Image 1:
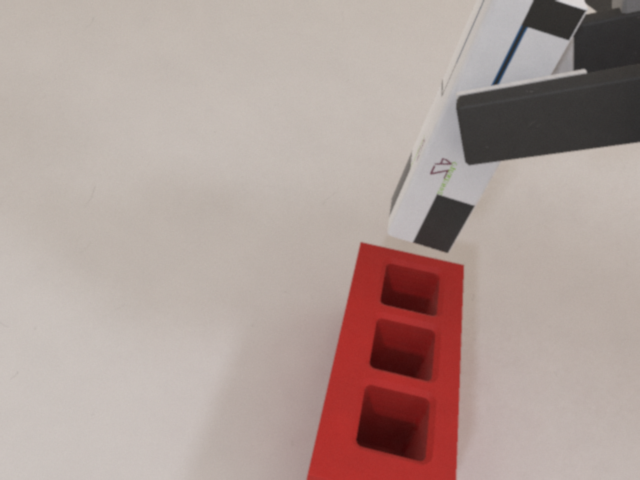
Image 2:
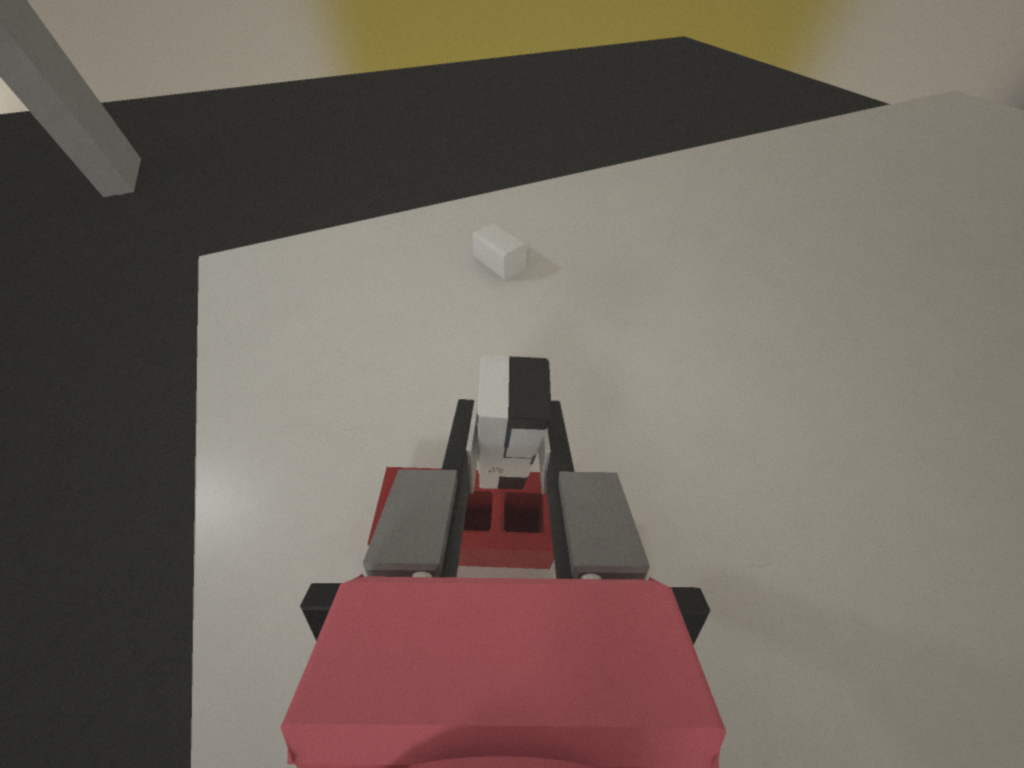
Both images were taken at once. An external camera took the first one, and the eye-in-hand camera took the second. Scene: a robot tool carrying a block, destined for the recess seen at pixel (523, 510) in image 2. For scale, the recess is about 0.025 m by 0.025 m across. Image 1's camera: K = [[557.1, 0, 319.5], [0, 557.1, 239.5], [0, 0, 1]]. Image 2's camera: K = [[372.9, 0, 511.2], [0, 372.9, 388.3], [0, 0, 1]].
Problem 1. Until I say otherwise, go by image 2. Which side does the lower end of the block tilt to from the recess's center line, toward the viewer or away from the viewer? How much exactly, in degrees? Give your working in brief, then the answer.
If it were straight, the block would be seen about 25° from end-on
It's seen about 17° from end-on
Its back end leans 25 - 17 = 8° toward the viewer, so its lower end points away from the viewer
=> Away, 8°
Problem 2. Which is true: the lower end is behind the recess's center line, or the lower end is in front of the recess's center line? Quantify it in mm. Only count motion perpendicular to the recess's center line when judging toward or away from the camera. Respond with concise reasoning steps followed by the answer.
Image 2: lower end at (502, 466), recess at (523, 510)
Image 1: lower end at (419, 224), recess at (411, 285)
Let g be the gap along the axis, d the offset away from image 2's camera, and s the offset to the right in image 2
s ≈ -13.7 mm
In image 2 it looks 20.4 mm out along the axis: 0.32 g + 0.94 d + 0.08 s = 20.4
In image 1 it looks 22.2 mm out along the axis: 0.67 g - 0.1 d + 0.73 s = 22.2
Solving: g = 49.0 mm, d = 6.2 mm
=> Behind, 6.2 mm
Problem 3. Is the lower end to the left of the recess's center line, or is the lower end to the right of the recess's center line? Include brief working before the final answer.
Lower end at (502, 466), recess at (523, 510)
Gap along the axis ≈ 48.8 mm
Pushed straight in, it lands at (502, 499)
Its miss has a component of 21.7 px to the left
Scale that way ≈ 1.59 px/mm
Offset = 21.7 / 1.59 = 13.6 mm
=> Left
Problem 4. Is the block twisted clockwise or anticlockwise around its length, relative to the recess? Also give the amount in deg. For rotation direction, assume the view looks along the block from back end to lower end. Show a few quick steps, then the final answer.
Across its lower end, its midline runs from (480, 466) to (523, 467)
Matched to the recess, that would run from (480, 465) to (523, 468)
So it's rolled about 1° anticlockwise
=> Anticlockwise, 1°
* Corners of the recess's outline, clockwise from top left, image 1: (387, 259), (441, 271), (437, 314), (380, 301)
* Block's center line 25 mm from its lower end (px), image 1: (446, 170)
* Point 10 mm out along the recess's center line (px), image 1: (416, 271)
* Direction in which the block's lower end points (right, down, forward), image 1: [-0.24, 0.70, 0.67]
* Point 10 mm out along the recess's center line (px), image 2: (524, 505)
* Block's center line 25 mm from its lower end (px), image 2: (504, 450)
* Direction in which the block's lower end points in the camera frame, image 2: [-0.07, 0.48, 0.87]
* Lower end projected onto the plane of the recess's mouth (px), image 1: (393, 305)
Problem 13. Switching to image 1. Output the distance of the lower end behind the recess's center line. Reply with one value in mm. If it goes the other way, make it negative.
-14.3
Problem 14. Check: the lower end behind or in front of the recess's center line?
In front
